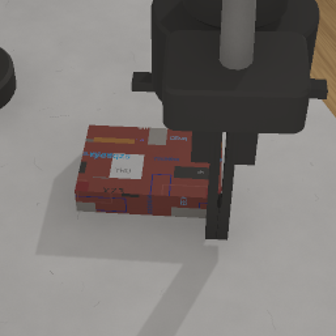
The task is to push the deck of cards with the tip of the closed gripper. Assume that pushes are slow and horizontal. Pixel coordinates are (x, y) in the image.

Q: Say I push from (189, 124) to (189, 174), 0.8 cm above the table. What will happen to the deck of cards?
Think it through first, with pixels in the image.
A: In the image, it goes mostly down.
The center of mass is at (151, 170).
The push's line passes right of the center of mass.
Pushing down, right of the center of mass, turns it clockwise.
Answer: It slides, and turns clockwise by about 30° (seen from above).
